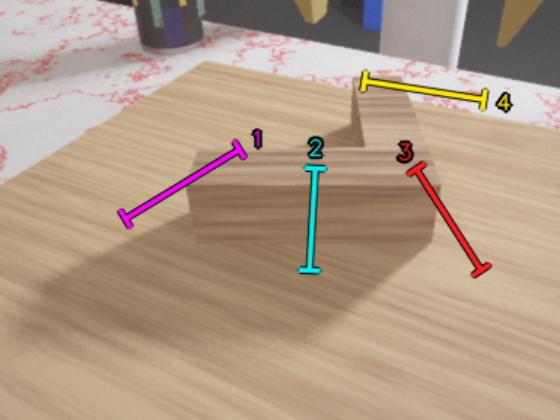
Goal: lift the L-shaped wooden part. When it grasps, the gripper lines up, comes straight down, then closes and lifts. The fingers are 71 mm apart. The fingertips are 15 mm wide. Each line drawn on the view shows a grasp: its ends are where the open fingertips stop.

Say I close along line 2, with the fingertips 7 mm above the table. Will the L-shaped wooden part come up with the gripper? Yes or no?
Yes
